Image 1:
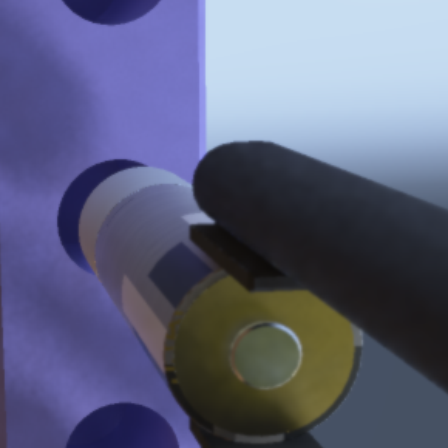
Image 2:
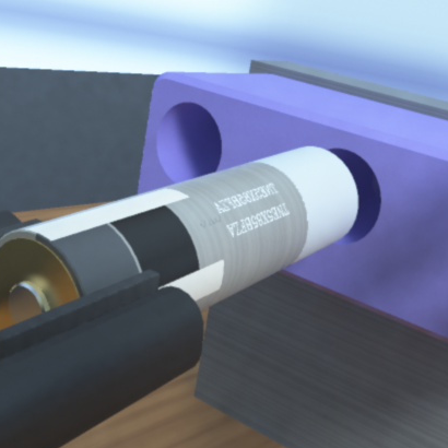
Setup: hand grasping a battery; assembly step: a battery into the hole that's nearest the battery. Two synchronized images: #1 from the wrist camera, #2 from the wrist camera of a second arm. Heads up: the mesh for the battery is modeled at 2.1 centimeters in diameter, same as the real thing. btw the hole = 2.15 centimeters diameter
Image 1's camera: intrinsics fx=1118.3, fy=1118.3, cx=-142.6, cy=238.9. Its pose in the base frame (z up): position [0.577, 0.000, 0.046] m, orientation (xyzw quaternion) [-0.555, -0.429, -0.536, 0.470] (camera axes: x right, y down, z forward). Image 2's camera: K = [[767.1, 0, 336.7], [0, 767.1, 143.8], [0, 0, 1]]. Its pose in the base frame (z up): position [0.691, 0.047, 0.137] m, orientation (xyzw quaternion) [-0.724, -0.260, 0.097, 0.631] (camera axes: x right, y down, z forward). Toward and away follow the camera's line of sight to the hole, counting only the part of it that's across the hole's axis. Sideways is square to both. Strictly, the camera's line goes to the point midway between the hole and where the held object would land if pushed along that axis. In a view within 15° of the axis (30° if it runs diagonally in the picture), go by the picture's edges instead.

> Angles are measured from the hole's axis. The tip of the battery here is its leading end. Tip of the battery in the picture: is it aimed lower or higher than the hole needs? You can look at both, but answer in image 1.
higher
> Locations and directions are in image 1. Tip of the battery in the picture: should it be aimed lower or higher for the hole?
lower
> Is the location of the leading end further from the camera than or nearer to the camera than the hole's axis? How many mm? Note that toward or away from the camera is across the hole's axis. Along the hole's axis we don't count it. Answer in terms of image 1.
further, 1.2 mm
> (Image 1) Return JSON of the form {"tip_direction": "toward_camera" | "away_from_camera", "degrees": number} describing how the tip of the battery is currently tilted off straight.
{"tip_direction": "away_from_camera", "degrees": 3.5}
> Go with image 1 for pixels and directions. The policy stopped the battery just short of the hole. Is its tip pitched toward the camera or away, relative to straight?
Its tip is pitched away from the camera.
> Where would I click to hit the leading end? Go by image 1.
(141, 228)
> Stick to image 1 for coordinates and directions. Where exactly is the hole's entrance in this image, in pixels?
(117, 219)
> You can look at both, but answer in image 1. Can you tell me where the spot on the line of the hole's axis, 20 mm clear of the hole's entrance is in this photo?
(149, 239)
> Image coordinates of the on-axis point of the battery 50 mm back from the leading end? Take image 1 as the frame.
(216, 305)
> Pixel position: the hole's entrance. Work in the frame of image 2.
(338, 196)
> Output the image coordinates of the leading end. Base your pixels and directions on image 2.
(315, 195)
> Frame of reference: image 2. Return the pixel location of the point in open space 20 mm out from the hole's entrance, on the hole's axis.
(286, 208)
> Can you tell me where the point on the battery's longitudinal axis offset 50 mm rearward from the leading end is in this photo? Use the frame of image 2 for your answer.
(142, 264)
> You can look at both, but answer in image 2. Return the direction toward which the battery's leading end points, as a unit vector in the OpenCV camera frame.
[0.51, -0.15, 0.85]
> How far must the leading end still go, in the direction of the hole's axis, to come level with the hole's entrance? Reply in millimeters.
10.0 mm
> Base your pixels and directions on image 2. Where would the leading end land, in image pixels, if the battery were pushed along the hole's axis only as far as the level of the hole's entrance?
(339, 190)
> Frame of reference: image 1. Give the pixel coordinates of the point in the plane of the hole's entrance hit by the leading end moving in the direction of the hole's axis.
(125, 219)
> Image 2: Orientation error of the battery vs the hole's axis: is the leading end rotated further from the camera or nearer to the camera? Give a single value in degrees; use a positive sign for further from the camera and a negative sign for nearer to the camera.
-1.3
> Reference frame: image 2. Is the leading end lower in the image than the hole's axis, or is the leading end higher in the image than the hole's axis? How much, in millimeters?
higher, 1.3 mm
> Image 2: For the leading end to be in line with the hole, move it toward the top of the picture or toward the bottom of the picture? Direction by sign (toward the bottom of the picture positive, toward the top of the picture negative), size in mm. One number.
1.3
